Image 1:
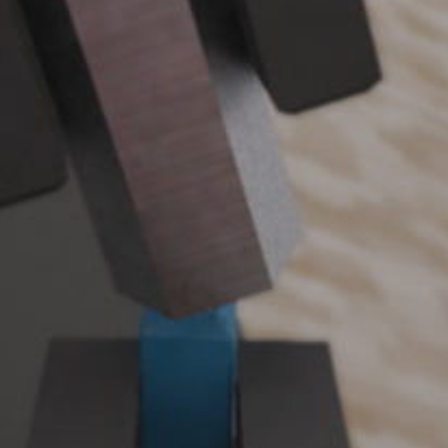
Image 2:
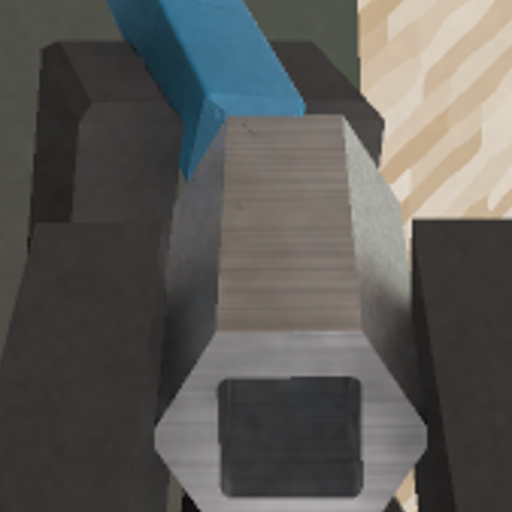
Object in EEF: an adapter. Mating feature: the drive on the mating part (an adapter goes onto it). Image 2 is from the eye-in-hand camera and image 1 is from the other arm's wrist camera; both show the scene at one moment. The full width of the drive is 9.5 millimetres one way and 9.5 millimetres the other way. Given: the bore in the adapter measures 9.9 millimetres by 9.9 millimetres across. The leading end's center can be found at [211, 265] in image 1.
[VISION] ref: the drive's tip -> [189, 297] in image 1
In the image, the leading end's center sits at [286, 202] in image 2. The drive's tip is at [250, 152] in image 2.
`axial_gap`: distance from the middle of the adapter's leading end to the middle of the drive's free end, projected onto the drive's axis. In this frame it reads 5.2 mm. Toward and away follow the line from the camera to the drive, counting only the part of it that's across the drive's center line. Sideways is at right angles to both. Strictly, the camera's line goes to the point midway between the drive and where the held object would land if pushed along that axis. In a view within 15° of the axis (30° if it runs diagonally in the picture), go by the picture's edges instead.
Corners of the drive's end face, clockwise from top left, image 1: [155, 275], [229, 278], [225, 321], [147, 317]
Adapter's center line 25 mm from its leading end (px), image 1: [139, 37]
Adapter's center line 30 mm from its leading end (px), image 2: [289, 401]
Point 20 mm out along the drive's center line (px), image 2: [314, 276]
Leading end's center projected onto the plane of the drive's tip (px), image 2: [270, 172]
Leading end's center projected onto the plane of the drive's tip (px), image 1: [210, 309]

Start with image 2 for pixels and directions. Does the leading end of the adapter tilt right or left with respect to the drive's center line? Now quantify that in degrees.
Right, 12°

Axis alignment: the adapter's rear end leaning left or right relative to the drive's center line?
Left

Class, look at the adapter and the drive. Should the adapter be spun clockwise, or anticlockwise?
clockwise

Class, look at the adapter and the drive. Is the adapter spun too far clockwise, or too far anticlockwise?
anticlockwise

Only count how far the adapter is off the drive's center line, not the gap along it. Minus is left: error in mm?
1 mm

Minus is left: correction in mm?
-1 mm

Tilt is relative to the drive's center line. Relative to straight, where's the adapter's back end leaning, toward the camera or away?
It's leaning toward the camera.

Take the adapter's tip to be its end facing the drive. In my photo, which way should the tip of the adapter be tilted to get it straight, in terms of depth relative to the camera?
Toward the camera

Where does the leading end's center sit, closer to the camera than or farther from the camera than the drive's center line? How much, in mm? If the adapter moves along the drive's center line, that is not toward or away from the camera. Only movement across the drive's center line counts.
Farther, 3 mm

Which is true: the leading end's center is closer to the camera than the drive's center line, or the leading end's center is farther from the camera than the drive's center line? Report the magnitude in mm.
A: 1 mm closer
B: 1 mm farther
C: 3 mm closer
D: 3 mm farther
D

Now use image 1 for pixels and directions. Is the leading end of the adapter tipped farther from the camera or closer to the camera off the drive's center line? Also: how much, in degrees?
Closer, 2°

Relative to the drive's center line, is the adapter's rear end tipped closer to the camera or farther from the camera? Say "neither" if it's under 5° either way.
neither

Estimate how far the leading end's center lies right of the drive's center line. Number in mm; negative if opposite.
2
